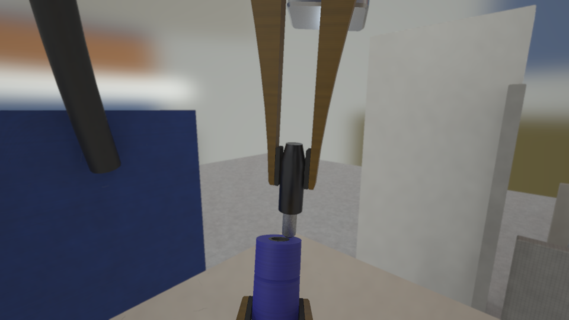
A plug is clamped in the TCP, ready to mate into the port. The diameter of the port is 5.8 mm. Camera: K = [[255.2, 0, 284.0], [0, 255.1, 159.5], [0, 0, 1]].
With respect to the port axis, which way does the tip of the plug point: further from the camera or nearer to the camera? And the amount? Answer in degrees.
further, 19°
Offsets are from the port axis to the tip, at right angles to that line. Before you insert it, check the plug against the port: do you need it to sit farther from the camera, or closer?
Closer
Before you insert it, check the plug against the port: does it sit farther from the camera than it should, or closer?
Farther
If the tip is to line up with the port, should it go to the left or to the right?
left
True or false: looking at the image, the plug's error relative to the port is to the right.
True
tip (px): (288, 235)
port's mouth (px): (278, 239)
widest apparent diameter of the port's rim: 15 px
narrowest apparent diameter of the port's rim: 3 px
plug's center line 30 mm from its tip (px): (293, 161)
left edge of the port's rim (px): (271, 238)
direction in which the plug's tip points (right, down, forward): [-0.05, 0.97, 0.23]
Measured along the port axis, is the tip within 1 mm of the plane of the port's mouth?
yes
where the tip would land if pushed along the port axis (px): (288, 237)
